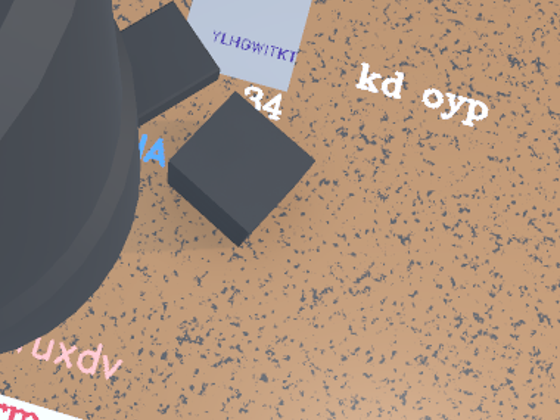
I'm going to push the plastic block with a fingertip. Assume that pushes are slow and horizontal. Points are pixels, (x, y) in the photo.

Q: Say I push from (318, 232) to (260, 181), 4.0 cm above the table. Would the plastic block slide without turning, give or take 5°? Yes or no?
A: Yes
